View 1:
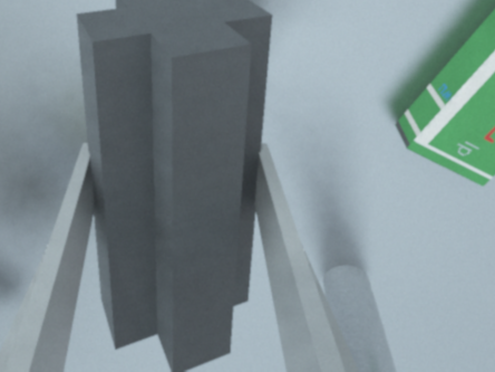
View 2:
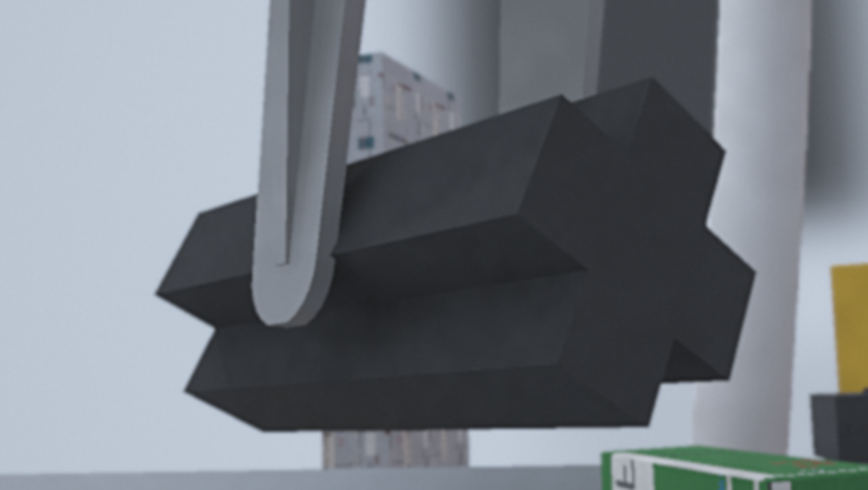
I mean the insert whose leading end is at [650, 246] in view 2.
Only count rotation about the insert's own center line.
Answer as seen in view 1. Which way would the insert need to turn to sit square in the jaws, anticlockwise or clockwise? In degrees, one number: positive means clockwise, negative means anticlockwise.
21
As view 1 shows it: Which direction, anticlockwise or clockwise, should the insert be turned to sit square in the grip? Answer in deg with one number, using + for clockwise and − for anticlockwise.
21
